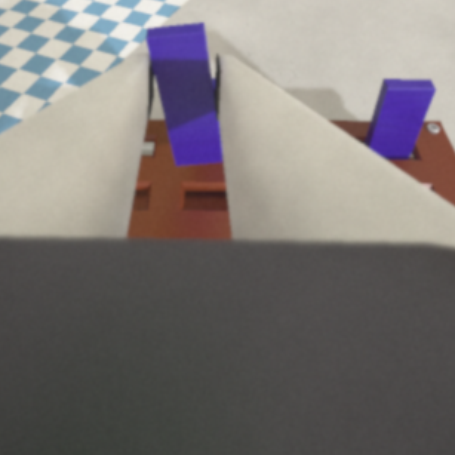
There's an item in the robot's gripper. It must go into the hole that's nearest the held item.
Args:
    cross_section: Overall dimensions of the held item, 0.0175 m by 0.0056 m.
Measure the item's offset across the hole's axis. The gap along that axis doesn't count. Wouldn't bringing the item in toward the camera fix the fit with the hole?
Yes
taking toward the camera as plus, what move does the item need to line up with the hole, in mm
+9.4 mm
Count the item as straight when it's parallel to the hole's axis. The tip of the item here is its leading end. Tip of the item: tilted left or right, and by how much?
Right by 6°
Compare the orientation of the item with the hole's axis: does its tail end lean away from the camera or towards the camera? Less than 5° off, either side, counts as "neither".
neither
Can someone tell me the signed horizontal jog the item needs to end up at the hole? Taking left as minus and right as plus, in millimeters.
+4.8 mm
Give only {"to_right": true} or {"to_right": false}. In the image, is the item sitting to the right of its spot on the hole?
{"to_right": false}
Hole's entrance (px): (212, 196)
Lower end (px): (199, 158)
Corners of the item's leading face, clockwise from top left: (176, 154), (222, 150), (222, 162), (176, 166)
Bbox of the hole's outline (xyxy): [183, 184, 242, 207]
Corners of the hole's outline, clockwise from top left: (184, 184), (241, 185), (242, 207), (183, 207)
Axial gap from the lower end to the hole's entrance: 10.4 mm
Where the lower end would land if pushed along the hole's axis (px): (199, 175)
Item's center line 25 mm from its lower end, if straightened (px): (198, 112)
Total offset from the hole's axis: 10.5 mm
